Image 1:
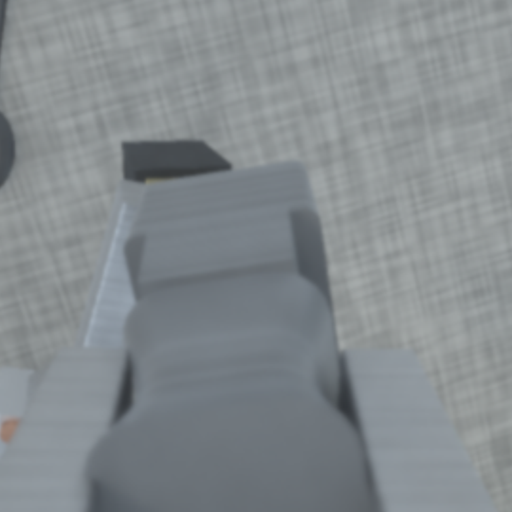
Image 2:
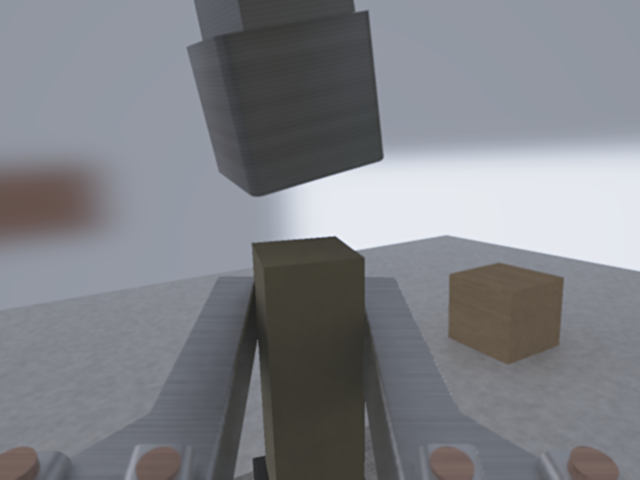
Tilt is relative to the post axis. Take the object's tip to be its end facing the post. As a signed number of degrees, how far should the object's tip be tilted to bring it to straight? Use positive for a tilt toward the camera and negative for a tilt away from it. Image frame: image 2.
+9°
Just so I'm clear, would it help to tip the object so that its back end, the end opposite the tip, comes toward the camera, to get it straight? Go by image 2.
No
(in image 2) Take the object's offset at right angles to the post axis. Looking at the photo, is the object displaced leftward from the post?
Yes
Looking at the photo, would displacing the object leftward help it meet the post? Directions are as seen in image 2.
No
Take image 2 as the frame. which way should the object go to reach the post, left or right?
right
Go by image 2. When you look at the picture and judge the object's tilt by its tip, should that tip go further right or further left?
The tip should go further left.
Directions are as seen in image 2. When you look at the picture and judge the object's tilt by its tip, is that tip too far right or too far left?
The tip is too far right.
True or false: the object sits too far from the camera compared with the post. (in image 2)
True
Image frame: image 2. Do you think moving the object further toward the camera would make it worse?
No
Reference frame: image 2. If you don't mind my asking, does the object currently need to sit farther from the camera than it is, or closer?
closer
